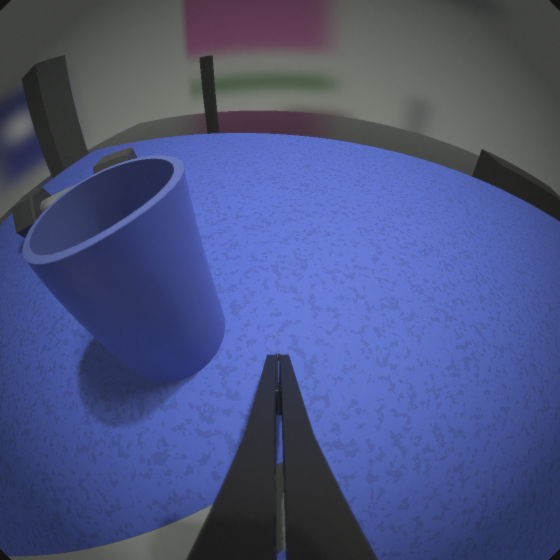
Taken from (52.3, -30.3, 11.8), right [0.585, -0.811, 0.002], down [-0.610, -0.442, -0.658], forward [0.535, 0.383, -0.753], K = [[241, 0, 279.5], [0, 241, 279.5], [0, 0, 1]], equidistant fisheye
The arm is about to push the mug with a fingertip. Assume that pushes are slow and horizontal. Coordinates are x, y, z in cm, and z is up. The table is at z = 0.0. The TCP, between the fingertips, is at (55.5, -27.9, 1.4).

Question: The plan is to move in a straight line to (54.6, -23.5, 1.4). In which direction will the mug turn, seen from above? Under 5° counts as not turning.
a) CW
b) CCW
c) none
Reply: c

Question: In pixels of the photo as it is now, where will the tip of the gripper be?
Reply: (198, 327)

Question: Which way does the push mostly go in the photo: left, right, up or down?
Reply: left

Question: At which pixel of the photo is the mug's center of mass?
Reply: (144, 276)
